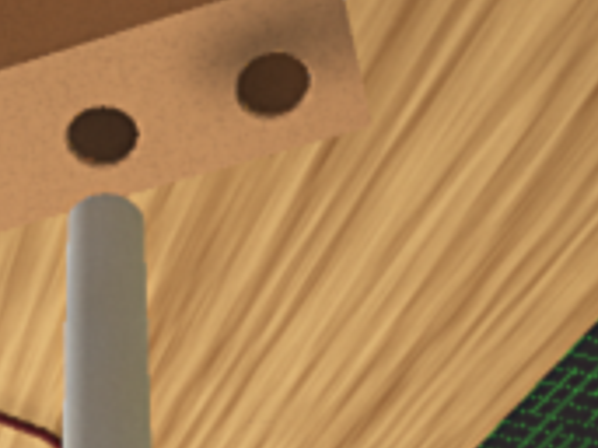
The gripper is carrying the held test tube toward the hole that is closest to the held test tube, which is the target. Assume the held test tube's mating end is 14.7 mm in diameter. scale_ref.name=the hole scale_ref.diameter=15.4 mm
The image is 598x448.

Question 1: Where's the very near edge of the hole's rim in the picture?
(103, 107)
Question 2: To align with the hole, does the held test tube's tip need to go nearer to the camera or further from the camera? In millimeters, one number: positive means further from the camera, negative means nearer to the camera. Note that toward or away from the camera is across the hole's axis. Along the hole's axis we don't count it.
+6.4
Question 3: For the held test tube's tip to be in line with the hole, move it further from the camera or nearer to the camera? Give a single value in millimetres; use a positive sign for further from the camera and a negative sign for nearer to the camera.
+6.4
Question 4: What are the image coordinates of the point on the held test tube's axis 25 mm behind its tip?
(106, 317)
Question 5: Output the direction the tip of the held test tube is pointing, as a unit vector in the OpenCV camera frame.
[-0.04, -0.83, 0.55]
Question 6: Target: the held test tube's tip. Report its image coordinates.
(106, 219)
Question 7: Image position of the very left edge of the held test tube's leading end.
(71, 219)
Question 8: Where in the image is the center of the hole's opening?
(103, 138)
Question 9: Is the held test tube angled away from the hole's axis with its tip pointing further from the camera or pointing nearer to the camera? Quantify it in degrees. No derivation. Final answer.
2° nearer
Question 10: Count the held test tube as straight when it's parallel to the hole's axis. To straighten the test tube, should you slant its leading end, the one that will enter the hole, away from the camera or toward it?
away
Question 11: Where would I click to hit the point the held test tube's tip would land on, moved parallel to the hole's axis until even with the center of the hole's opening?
(104, 112)
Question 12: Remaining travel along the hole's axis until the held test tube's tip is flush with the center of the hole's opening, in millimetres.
32.8 mm
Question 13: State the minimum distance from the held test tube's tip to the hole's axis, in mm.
6.4
